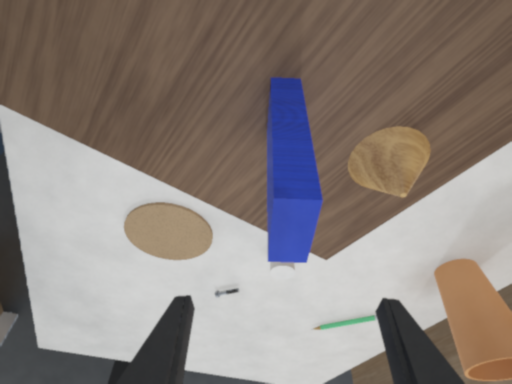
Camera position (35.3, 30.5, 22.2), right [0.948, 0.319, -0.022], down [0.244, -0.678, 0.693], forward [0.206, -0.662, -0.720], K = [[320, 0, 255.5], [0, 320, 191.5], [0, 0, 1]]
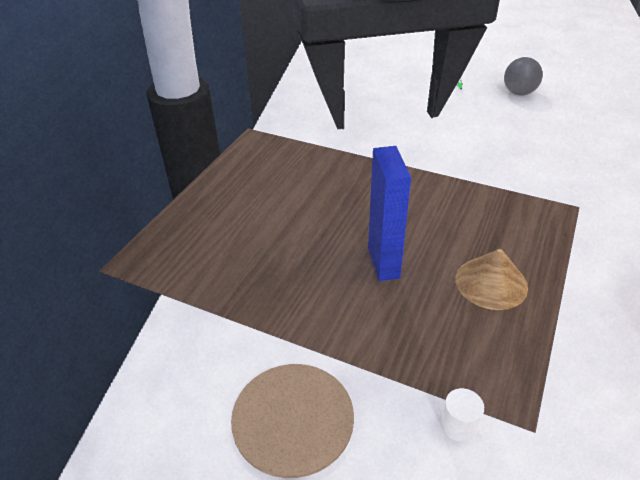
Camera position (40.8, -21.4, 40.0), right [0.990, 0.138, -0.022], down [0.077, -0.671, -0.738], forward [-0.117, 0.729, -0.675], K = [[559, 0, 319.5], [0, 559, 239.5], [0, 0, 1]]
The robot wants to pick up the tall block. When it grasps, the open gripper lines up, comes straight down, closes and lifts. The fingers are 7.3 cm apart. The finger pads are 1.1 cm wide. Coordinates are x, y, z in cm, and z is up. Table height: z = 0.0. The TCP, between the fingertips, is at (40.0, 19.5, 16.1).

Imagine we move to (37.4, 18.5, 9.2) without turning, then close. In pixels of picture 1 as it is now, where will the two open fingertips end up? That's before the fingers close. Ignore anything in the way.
(163, 185) and (294, 186)

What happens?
A finger hits the tall block on the way in.

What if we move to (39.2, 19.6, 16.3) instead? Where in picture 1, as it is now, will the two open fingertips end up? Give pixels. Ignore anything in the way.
(171, 301) and (362, 304)

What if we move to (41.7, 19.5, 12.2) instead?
(239, 234) and (387, 235)

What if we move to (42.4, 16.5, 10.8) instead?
(238, 247) and (362, 249)

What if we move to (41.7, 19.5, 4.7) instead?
(246, 145) and (357, 145)
